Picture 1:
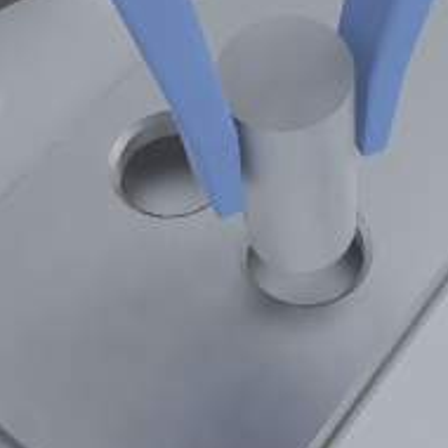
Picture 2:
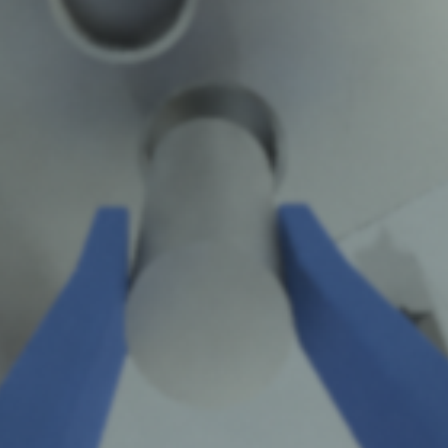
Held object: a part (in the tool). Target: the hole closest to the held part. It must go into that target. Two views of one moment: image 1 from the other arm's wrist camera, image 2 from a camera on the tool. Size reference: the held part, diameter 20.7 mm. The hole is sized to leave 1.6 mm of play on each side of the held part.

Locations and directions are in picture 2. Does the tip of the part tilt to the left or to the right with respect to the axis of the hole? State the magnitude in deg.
4.5 deg right
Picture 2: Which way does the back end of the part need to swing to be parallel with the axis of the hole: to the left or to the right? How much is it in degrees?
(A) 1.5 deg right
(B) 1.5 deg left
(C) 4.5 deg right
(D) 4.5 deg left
C
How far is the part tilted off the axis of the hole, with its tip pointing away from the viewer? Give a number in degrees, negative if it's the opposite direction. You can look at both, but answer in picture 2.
-0.9
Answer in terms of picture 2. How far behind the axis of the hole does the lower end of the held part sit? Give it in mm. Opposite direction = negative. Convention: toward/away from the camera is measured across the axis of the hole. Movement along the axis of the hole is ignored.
+0.3
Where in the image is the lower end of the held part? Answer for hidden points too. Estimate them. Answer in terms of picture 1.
(300, 222)
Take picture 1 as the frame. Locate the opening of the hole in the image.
(304, 245)
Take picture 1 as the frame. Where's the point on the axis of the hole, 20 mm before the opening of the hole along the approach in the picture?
(305, 192)
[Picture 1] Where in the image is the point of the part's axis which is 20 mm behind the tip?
(294, 169)
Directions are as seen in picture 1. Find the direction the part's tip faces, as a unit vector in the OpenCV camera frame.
[0.08, 0.50, 0.86]
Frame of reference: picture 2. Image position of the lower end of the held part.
(209, 179)
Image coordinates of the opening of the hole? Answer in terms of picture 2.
(212, 154)
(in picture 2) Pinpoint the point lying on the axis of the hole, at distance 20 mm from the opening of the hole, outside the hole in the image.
(221, 193)
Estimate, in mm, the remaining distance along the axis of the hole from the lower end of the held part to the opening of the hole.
11.3 mm
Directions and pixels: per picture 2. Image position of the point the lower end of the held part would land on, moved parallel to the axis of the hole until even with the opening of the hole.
(205, 157)
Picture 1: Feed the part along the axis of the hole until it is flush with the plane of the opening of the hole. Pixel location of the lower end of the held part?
(300, 250)
